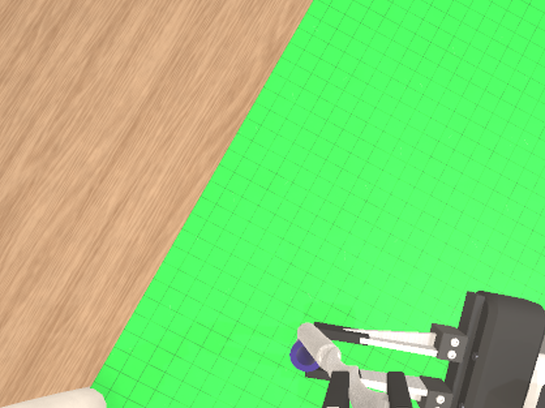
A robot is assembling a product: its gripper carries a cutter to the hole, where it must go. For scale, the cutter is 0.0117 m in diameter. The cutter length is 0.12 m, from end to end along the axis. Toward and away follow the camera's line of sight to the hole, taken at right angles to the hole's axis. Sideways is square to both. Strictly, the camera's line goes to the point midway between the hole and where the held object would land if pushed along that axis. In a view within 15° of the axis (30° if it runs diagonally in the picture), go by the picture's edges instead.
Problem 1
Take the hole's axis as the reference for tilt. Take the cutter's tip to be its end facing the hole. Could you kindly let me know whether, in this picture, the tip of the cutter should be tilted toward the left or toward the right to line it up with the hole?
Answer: The tip should be tilted toward the right.
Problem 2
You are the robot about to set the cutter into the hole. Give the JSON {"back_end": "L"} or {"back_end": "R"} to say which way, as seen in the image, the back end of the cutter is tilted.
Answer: {"back_end": "R"}
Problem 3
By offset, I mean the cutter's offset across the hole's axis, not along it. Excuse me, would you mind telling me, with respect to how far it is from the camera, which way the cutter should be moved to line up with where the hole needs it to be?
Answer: Farther from the camera
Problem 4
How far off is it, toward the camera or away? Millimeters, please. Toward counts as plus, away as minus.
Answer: +13.6 mm
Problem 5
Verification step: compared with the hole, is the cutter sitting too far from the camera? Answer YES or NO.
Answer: NO
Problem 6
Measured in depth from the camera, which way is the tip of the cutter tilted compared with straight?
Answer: Away from the camera
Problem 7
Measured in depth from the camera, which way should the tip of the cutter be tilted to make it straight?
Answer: Toward the camera
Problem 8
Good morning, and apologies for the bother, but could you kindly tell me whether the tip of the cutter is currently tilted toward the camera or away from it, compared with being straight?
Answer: Away
